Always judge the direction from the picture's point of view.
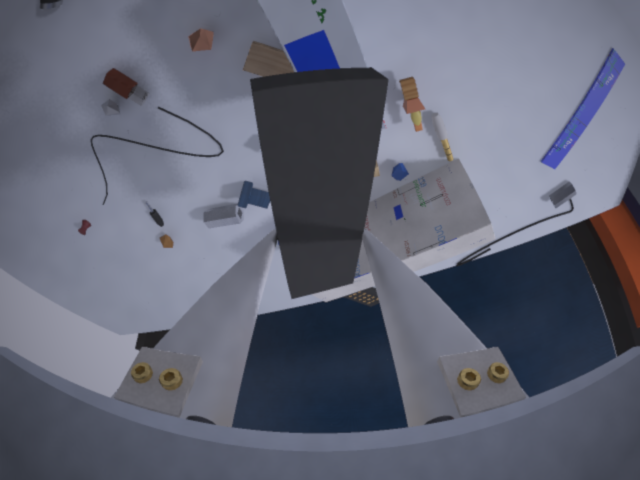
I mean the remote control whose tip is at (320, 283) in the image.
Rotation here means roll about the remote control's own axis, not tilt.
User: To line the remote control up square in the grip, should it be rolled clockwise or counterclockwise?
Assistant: Clockwise
